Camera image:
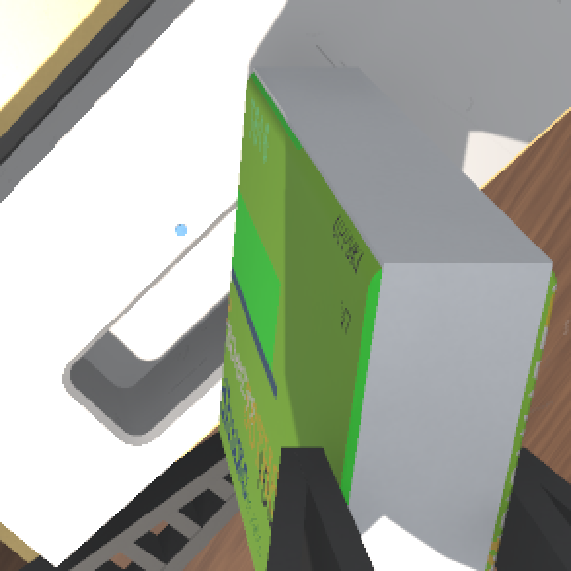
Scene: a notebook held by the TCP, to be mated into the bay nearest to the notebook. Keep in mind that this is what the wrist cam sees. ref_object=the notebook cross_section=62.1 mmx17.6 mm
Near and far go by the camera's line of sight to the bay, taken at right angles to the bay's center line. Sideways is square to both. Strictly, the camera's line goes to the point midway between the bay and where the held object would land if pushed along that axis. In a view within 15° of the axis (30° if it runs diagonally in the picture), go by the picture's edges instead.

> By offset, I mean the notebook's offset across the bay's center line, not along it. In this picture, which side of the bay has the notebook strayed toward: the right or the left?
It has strayed toward the right.
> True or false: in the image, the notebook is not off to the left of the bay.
True
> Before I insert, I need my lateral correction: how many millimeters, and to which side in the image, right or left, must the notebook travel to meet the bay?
8 mm, left
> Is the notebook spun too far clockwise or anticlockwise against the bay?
anticlockwise
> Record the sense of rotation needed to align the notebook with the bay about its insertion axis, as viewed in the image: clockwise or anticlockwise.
clockwise
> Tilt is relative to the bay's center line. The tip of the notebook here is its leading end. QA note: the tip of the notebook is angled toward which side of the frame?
Right
